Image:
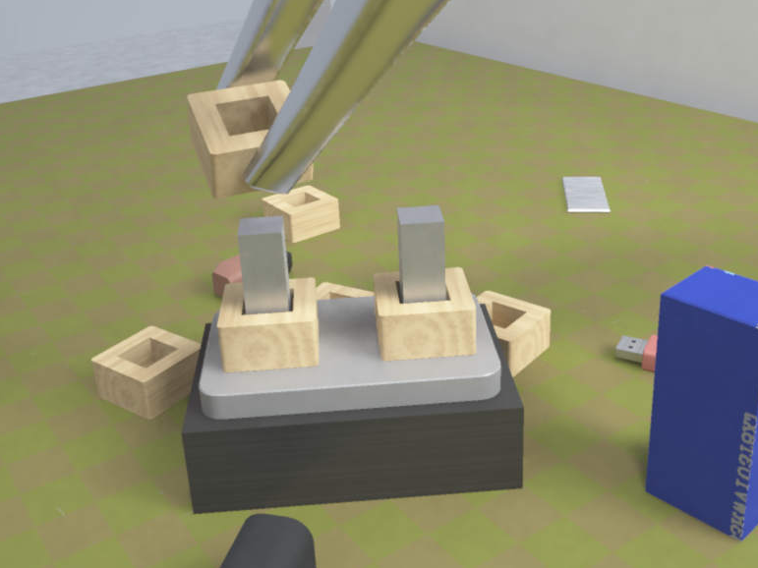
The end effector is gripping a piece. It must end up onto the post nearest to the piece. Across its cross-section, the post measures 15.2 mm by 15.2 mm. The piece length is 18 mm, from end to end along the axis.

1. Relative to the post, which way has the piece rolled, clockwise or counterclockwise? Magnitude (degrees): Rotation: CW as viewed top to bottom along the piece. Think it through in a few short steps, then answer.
Across its bottom, its midline runs from (201, 168) to (298, 150)
Matched to the post, that would run from (199, 158) to (300, 160)
So it's rolled about 18° counterclockwise
Final answer: Counterclockwise, 18°
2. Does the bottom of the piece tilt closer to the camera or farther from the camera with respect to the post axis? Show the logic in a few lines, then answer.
Bottom at (250, 159)
10 mm back along its center line: (249, 135)
If it were straight, that would be at (247, 131)
The difference has a component of 3.0 px closer to the camera
At about 0.87 px/mm, that's 3.0 / 0.87 = 3.4 mm
Its top leans asin(3.4 / 10) = 20° that way, so its bottom points farther from the camera
Final answer: Farther
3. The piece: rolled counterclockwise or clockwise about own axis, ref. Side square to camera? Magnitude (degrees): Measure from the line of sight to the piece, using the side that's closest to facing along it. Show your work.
Across its bottom, its midline runs from (201, 168) to (298, 150)
Square to the camera, that would run from (199, 160) to (300, 158)
So it's rolled about 15° counterclockwise
Final answer: Counterclockwise, 15°
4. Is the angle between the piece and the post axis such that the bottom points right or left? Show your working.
Bottom at (250, 159)
10 mm back along its center line: (249, 135)
If it were straight, that would be at (247, 131)
The difference has a component of 1.9 px right
At about 3.01 px/mm, that's 1.9 / 3.01 = 0.6 mm
Its top leans asin(0.6 / 10) = 3° that way, so its bottom points left
Final answer: Left
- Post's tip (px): (260, 225)
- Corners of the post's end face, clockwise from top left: (240, 218), (282, 215), (281, 232), (237, 235)
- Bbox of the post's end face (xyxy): [237, 215, 282, 235]
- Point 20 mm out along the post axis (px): (255, 171)
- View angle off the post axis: 67°
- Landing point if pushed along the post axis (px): (257, 225)
